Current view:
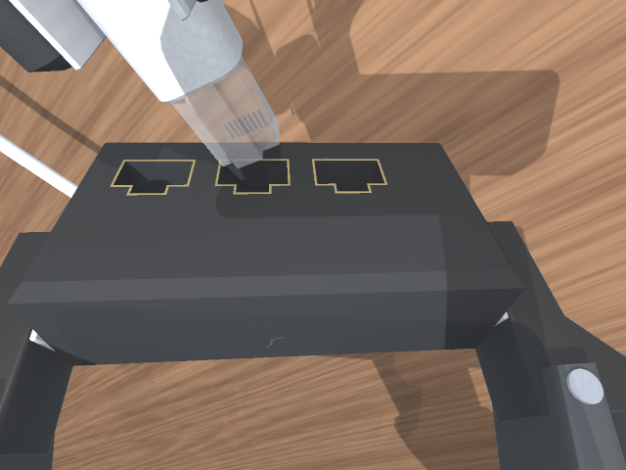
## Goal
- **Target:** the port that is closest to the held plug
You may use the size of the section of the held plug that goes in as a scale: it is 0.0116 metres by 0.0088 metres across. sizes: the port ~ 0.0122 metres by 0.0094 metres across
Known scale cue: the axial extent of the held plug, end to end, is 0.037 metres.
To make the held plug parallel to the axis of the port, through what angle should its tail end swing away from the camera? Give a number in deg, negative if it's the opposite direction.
+3

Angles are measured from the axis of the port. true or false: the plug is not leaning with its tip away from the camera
false

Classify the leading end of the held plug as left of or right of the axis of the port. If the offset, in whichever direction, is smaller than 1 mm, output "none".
none

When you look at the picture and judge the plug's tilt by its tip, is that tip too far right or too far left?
The tip is too far right.

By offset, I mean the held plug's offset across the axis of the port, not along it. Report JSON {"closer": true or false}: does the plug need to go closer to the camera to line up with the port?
{"closer": true}

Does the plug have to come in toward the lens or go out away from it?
in

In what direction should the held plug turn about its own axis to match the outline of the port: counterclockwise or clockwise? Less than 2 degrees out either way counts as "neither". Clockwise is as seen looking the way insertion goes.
neither
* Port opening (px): (253, 172)
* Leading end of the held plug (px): (251, 145)
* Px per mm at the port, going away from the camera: 3.3
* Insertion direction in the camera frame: [-0.04, 0.69, 0.72]
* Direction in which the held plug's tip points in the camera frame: [0.38, 0.55, 0.74]
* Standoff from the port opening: 2.8 mm
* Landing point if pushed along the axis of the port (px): (252, 157)
